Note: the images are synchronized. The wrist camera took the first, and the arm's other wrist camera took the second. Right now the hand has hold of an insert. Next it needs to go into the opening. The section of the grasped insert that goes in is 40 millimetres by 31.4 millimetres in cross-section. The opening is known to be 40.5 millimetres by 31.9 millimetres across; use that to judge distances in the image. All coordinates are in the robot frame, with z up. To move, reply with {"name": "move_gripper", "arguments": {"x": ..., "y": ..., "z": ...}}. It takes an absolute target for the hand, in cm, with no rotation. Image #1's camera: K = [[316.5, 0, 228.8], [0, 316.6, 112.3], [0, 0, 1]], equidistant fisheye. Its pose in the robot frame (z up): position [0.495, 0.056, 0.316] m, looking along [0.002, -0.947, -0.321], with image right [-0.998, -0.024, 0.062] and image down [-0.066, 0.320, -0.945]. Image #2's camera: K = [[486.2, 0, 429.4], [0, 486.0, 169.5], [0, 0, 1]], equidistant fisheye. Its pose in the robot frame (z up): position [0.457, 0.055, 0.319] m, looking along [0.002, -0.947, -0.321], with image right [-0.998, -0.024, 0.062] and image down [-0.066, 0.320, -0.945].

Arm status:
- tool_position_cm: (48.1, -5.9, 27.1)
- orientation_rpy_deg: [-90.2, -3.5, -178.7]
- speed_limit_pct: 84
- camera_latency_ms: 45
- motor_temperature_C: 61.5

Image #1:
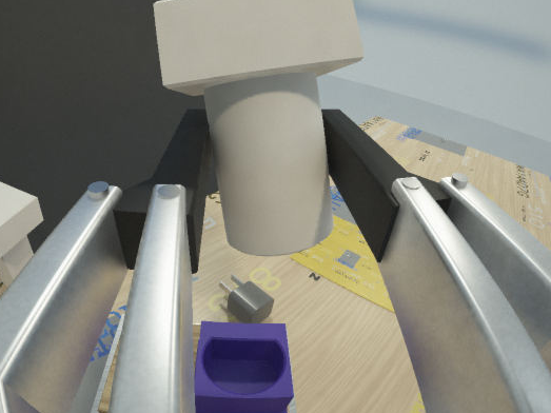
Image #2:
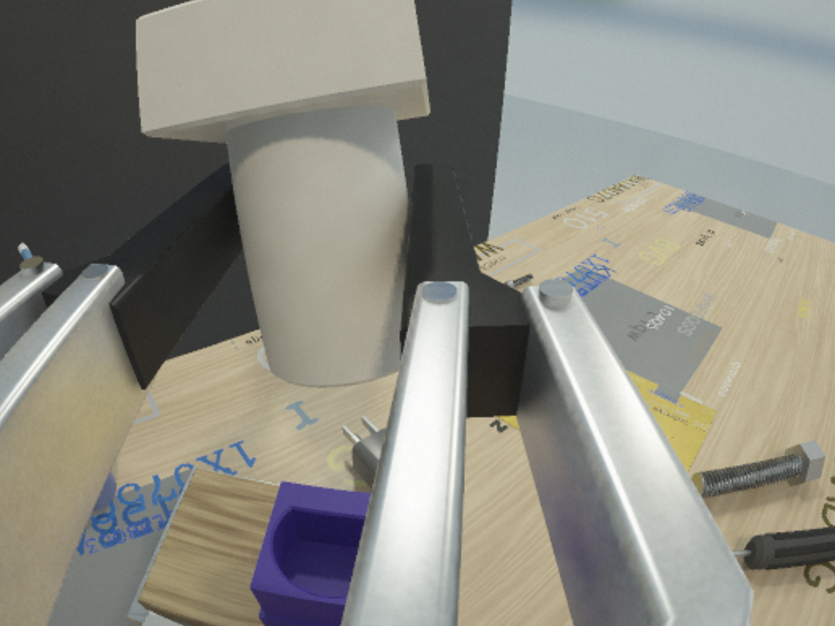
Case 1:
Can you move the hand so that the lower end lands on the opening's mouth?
{"name": "move_gripper", "arguments": {"x": 48.8, "y": -4.5, "z": 19.5}}
